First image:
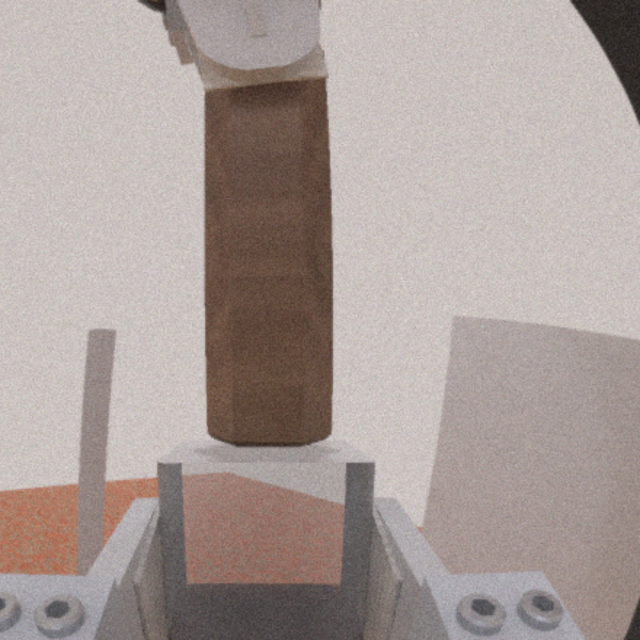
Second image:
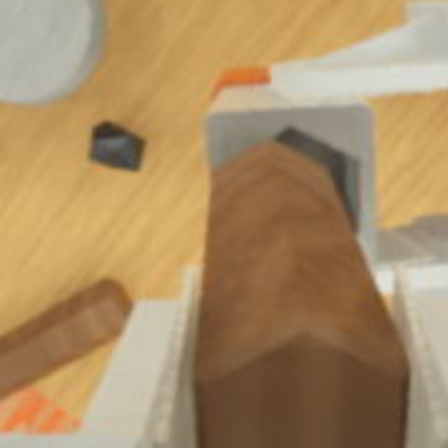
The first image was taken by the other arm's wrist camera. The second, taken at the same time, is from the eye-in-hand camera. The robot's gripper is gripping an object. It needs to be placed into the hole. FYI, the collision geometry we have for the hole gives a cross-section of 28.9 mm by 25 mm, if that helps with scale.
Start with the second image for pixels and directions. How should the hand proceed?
Tilt the object's back end 3 deg to the left, pivoting on its tip. Turn it 3 deg anticlockwise, as seen from its back end. Move the object 4.8 mm to the right. Then guide it straight in.
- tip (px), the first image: [269, 439]
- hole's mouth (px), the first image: [265, 449]
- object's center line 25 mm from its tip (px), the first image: [268, 313]
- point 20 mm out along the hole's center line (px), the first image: [264, 344]
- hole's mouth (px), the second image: [293, 199]
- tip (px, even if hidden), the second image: [269, 198]
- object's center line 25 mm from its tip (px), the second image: [275, 237]
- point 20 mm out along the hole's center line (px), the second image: [296, 230]
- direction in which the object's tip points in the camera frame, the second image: [-0.02, -0.41, 0.91]
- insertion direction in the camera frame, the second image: [0.03, -0.41, 0.91]
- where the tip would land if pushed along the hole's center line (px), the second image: [269, 196]
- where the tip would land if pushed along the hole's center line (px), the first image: [269, 446]
